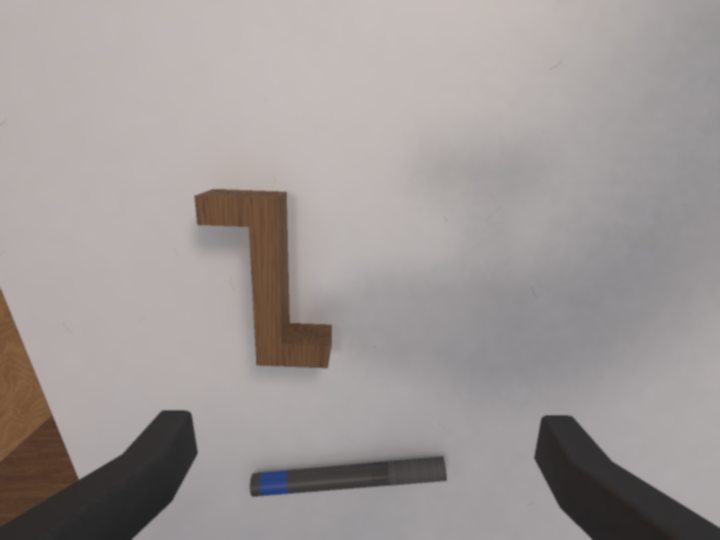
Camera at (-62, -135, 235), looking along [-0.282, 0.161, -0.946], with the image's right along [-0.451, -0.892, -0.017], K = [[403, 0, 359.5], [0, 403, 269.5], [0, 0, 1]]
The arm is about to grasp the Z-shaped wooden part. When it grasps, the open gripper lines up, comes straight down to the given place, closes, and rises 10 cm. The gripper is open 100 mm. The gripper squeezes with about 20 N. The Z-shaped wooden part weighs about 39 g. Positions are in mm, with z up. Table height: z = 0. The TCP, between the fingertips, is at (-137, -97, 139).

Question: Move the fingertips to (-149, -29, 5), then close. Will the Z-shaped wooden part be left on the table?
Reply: No.

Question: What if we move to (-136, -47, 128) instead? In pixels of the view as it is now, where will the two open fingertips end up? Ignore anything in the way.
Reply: (86, 459) and (381, 464)

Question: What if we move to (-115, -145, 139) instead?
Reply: (299, 304) and (690, 308)
